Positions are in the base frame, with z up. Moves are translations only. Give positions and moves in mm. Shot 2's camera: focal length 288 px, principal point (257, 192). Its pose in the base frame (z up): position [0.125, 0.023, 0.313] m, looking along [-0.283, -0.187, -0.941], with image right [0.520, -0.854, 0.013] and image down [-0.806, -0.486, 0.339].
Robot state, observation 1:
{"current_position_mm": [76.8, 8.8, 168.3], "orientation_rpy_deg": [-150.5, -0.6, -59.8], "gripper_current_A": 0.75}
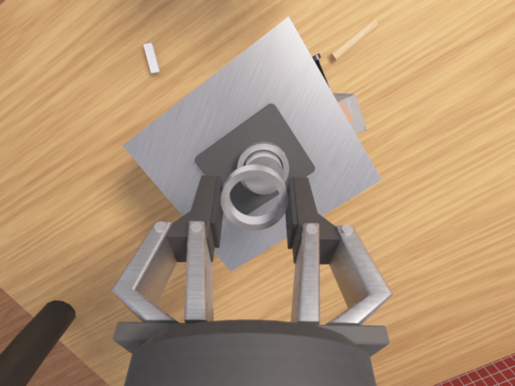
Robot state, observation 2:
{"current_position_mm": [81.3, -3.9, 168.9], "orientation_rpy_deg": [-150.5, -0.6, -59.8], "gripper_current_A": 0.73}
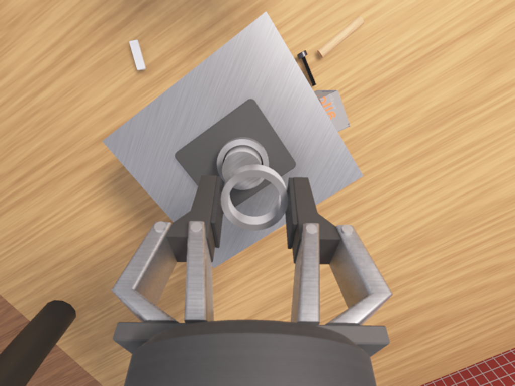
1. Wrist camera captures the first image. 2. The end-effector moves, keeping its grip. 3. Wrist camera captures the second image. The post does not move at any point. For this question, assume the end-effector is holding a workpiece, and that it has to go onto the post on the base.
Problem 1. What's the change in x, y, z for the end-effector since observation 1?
[4.5, -12.7, 0.6]
